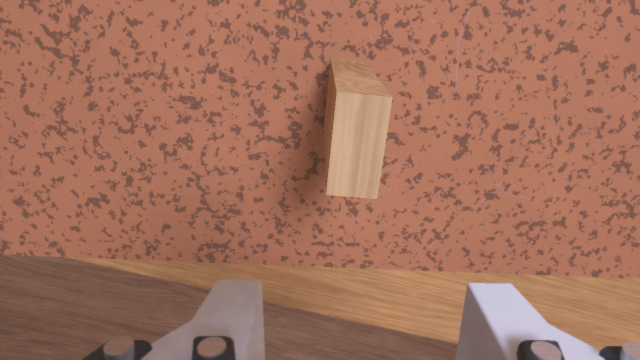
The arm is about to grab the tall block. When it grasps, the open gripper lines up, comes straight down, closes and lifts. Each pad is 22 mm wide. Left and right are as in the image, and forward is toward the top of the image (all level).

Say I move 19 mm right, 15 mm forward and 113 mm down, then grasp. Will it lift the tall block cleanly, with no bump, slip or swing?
No

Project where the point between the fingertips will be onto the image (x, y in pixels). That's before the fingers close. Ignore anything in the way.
(383, 128)

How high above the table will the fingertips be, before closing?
80 mm
